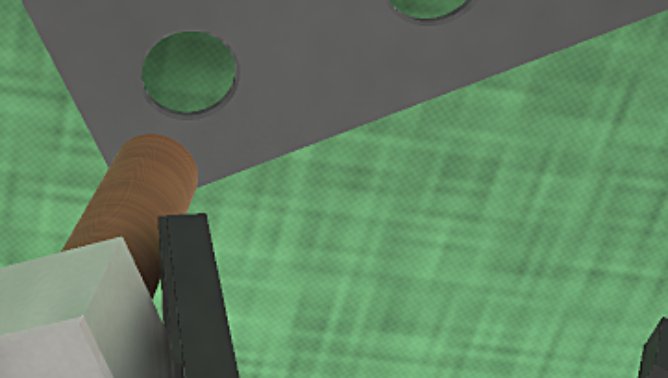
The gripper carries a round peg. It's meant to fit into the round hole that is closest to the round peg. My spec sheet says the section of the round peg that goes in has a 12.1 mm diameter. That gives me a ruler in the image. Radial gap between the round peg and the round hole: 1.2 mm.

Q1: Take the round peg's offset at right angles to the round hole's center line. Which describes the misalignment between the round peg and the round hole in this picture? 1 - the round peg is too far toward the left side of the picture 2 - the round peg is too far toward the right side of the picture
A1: 1

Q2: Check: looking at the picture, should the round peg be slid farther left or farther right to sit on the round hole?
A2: Farther right

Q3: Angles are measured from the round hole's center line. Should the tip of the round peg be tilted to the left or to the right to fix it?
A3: The tip should be tilted to the left.

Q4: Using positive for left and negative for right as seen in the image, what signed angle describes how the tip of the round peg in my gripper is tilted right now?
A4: -15.3°

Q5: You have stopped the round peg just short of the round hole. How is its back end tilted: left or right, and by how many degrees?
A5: Left, 15.3°

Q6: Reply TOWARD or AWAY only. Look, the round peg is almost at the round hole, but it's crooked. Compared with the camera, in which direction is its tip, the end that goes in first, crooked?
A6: AWAY

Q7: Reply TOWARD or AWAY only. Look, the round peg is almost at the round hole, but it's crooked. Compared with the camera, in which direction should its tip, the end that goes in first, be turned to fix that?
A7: TOWARD

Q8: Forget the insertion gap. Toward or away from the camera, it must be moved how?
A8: Toward the camera
